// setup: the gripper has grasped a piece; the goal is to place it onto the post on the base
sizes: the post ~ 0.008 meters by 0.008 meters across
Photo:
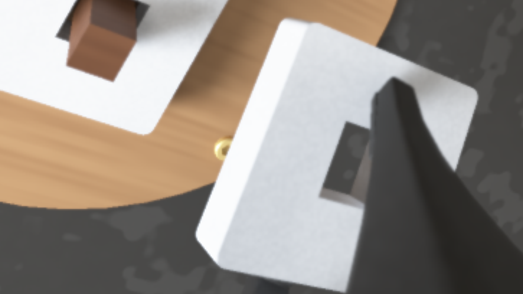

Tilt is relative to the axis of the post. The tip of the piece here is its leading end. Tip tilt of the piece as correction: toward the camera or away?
As correction, the tip should be tilted 13° toward the camera.
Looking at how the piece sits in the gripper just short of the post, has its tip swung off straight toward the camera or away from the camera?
Its tip has swung 13° away from the camera.
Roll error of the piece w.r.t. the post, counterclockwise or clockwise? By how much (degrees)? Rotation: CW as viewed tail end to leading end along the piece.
Counterclockwise, 1°
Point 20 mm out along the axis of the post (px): [98, 114]
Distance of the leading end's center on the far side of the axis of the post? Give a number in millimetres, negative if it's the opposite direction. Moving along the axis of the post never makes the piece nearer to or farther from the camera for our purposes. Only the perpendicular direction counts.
24.3
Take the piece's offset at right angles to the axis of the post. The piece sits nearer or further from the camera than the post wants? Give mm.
Further, 24.3 mm.
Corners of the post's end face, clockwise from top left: [89, 23], [137, 41], [113, 82], [65, 66]
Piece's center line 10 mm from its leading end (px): [362, 167]
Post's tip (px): [101, 53]
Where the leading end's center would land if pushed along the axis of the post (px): [313, 113]
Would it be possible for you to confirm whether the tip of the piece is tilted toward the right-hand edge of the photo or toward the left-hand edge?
It is tilted toward the left-hand edge.
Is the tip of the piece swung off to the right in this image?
No.
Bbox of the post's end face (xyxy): [65, 23, 137, 82]
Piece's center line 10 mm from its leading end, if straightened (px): [351, 186]
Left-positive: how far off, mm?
-31.3 mm
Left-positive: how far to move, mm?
31.3 mm
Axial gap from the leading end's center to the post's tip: 13.4 mm
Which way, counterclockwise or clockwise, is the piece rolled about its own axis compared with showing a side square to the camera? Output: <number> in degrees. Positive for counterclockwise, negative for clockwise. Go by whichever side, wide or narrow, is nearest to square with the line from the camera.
9
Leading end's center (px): [333, 152]
